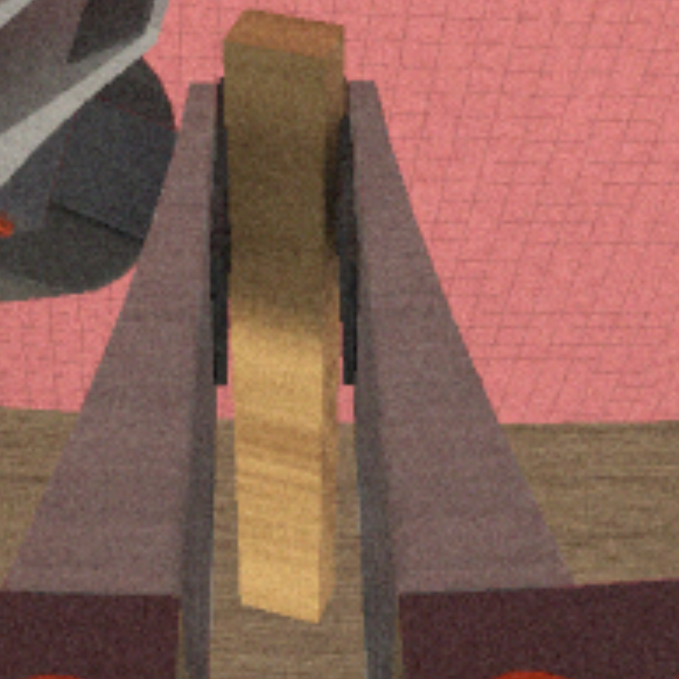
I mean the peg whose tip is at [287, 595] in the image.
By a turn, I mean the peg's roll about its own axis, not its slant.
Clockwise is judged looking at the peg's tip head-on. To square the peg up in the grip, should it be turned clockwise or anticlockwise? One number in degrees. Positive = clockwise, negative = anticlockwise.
20
